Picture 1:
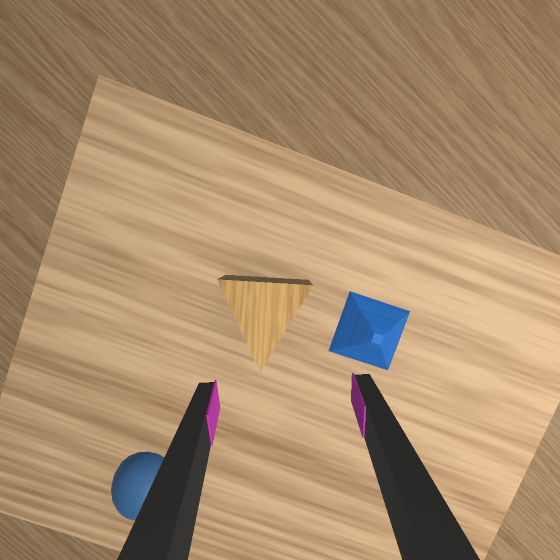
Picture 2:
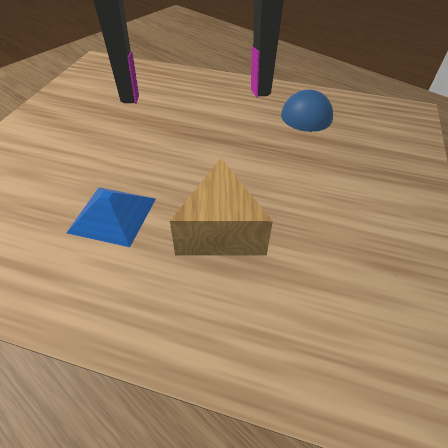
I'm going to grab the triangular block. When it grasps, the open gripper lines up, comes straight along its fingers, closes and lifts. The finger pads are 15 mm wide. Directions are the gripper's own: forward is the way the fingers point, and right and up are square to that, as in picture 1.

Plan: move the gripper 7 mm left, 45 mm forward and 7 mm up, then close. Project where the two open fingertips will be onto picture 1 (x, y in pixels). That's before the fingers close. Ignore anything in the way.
[216, 329] and [321, 324]

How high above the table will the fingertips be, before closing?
37 mm

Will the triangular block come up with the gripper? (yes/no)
no
